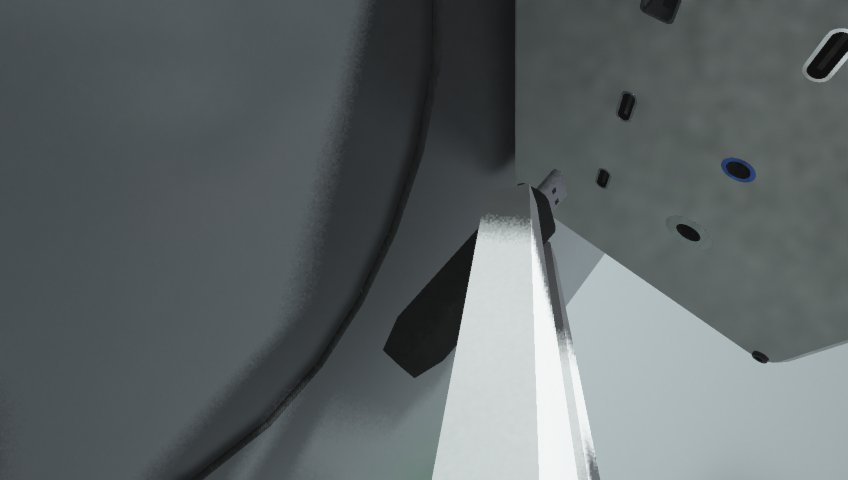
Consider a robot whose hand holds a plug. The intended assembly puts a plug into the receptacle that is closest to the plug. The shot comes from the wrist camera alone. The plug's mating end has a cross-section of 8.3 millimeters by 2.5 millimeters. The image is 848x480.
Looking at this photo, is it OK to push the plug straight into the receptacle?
No. Twist the plug 15 deg clockwise, as seen from its back end. Then slide it straight in.
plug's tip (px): (560, 181)
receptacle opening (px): (626, 107)
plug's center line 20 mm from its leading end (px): (495, 255)
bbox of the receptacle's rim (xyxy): [618, 93, 635, 120]
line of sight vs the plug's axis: 65 deg
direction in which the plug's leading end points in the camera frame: [0.67, -0.72, 0.18]
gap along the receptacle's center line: 21.8 mm
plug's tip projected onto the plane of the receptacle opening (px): (626, 107)
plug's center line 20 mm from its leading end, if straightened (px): (495, 255)
